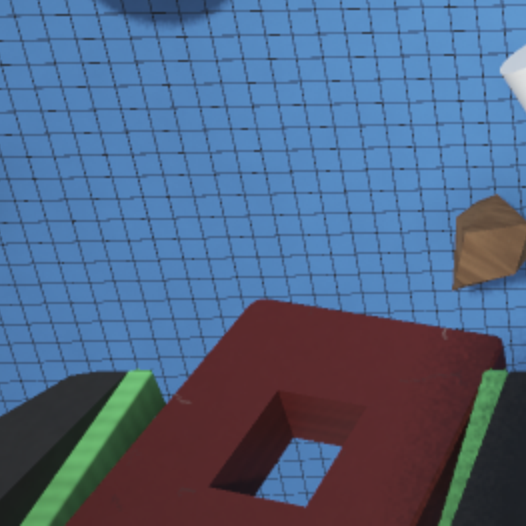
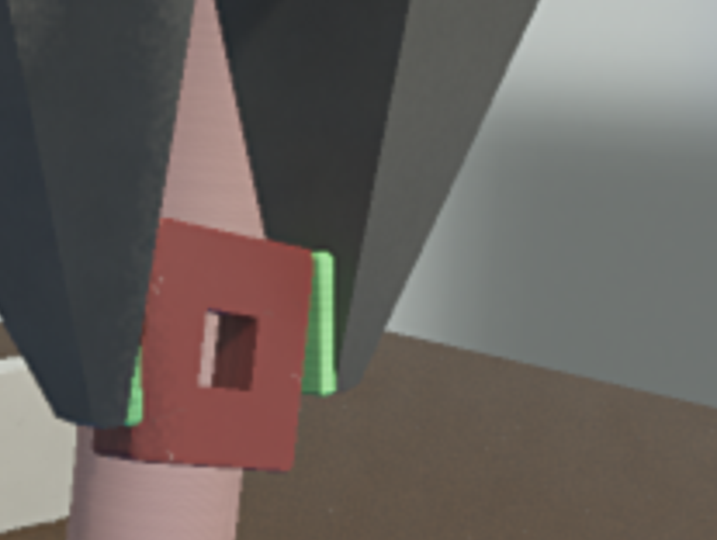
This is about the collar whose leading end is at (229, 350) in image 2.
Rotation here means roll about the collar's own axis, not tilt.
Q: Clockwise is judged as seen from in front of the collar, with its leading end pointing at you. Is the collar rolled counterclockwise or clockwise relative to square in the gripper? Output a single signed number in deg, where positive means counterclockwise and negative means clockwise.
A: -10
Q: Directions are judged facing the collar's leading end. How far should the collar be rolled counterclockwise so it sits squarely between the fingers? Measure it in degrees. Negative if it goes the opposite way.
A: 10
